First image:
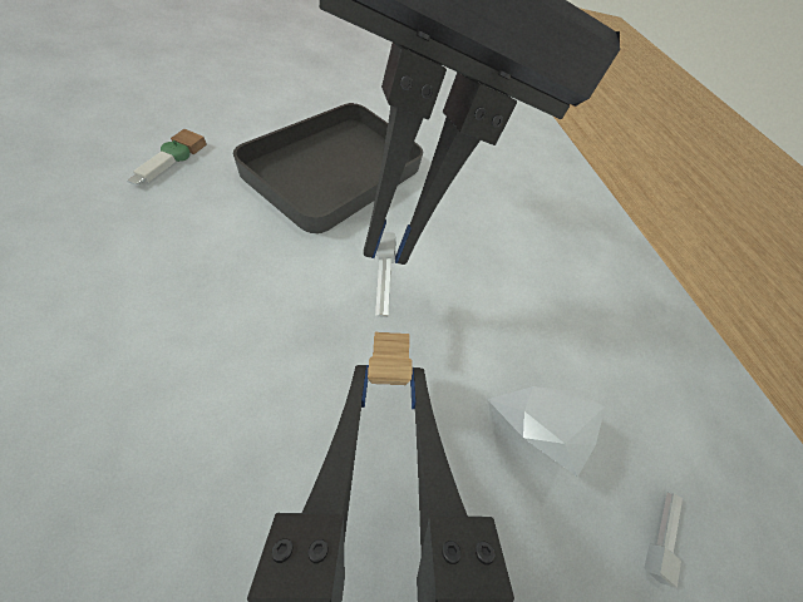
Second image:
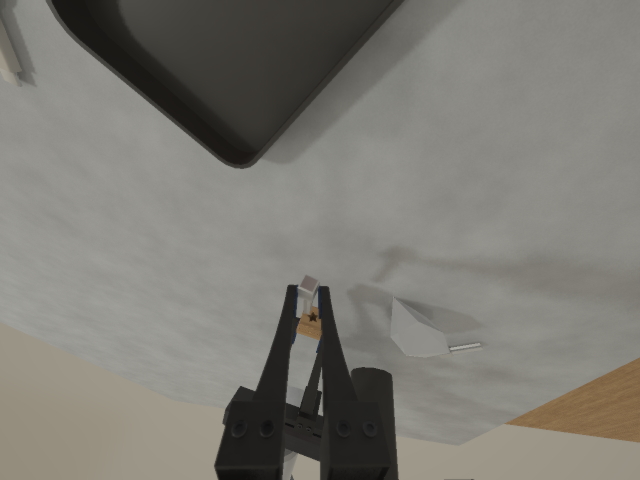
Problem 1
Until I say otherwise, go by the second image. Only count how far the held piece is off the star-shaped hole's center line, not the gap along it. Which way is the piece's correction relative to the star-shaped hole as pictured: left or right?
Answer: Right
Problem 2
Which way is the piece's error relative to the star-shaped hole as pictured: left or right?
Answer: Left
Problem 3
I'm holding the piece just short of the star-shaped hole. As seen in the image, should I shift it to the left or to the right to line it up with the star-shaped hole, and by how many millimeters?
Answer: To the right, 5.5 mm
